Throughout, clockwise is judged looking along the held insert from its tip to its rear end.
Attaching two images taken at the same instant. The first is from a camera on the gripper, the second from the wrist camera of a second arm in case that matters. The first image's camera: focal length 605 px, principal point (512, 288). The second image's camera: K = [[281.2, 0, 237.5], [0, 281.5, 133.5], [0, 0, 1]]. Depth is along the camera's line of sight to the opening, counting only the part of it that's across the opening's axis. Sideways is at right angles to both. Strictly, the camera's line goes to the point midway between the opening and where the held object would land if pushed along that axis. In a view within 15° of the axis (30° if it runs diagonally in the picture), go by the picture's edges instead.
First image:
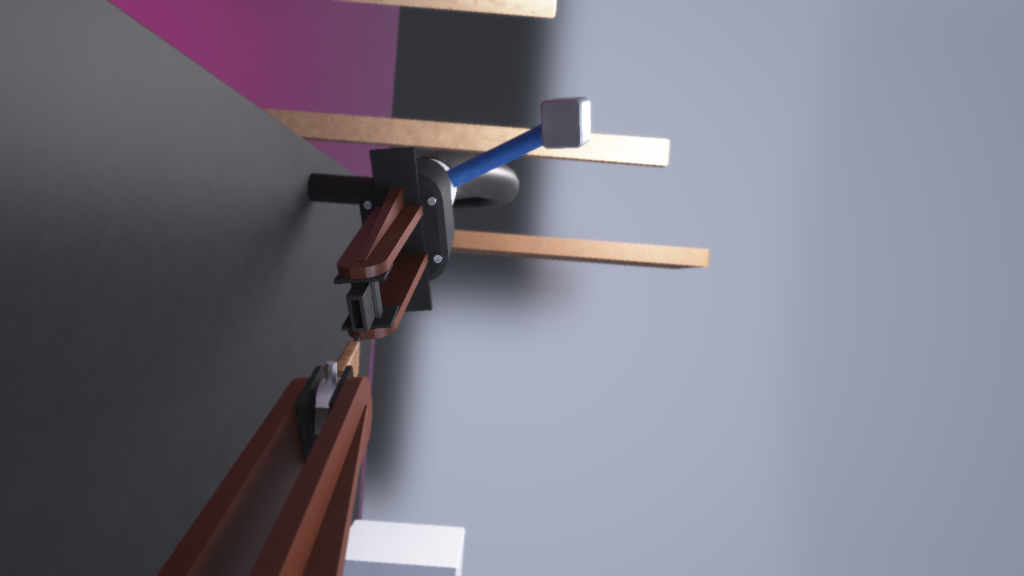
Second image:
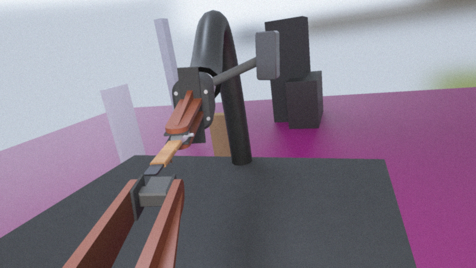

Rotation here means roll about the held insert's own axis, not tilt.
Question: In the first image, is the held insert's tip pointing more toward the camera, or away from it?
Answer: away

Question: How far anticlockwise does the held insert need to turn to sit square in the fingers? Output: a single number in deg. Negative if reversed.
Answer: -6
